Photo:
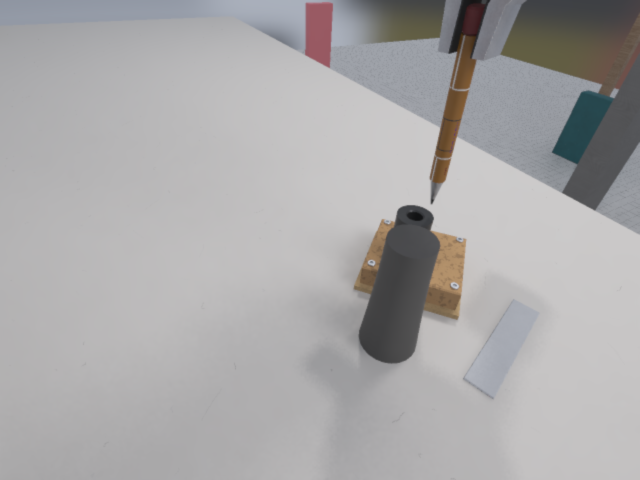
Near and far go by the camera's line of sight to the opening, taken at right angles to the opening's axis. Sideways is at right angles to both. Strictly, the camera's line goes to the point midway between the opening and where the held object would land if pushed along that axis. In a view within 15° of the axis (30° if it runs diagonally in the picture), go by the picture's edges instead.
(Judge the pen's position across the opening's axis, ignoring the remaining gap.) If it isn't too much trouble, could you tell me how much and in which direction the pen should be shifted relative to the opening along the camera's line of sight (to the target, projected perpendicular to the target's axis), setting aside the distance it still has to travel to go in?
4.6 mm toward the camera

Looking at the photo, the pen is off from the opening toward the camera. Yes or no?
No

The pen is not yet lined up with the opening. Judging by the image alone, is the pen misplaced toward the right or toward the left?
Toward the right

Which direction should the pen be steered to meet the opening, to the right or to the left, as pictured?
It should be steered to the left.

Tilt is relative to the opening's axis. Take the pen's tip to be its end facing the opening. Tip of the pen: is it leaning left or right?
Right.

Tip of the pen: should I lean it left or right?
Left.

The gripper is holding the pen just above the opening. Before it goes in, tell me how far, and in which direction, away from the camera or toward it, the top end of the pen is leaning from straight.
5 degrees, toward the camera

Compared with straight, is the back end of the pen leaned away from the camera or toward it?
Toward the camera
